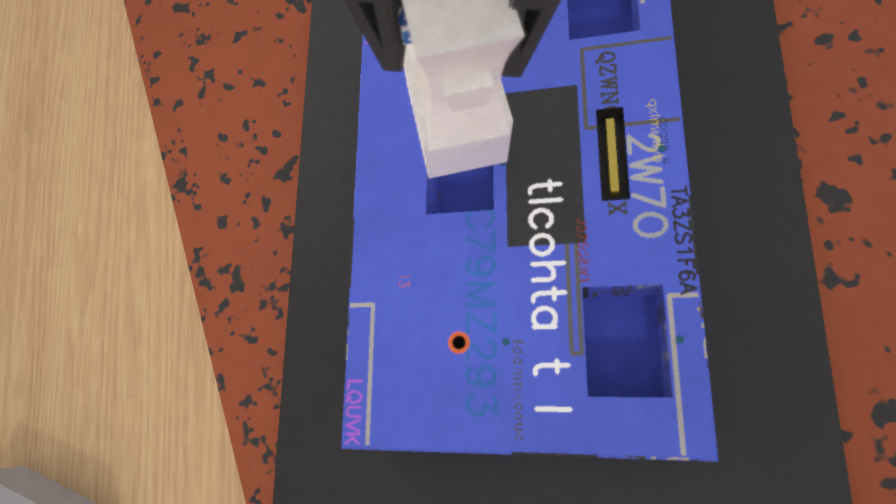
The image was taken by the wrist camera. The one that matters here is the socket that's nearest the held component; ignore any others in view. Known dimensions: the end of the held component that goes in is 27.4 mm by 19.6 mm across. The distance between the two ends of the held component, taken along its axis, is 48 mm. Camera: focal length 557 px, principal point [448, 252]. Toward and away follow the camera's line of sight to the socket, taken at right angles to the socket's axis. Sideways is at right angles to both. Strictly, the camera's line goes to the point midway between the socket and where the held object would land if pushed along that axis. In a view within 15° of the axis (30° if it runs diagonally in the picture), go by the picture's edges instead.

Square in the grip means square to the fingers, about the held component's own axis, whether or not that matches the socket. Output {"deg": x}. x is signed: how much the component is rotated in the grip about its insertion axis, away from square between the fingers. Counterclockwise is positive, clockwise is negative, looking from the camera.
{"deg": 17}
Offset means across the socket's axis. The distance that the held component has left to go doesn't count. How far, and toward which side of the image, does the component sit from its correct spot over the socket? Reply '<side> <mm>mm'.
right 4.3mm
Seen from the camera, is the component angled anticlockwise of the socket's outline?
Yes
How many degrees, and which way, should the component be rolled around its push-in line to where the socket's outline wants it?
14° clockwise.
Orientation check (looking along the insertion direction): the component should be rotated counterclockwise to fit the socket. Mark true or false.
False
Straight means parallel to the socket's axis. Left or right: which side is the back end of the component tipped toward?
Right
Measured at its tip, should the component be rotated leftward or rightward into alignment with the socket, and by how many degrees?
Rightward, 13°
